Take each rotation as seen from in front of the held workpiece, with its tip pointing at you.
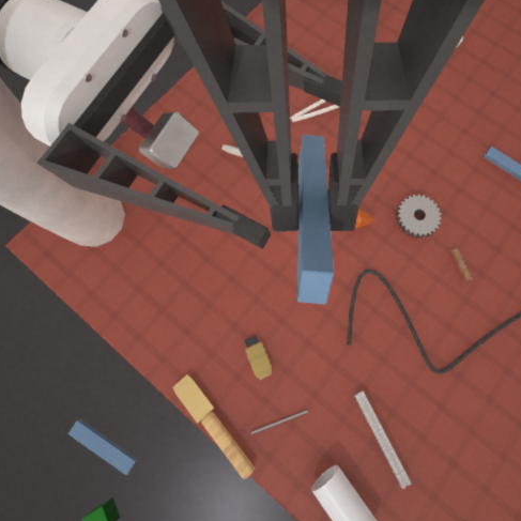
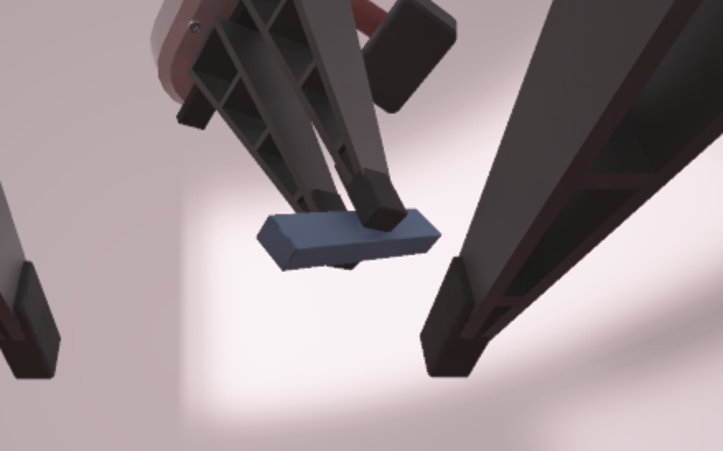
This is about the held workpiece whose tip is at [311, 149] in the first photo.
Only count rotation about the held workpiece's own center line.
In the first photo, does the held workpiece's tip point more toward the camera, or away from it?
Away

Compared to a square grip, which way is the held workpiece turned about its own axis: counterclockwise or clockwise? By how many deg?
Counterclockwise, 7 deg

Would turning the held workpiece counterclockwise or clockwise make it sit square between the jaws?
Clockwise
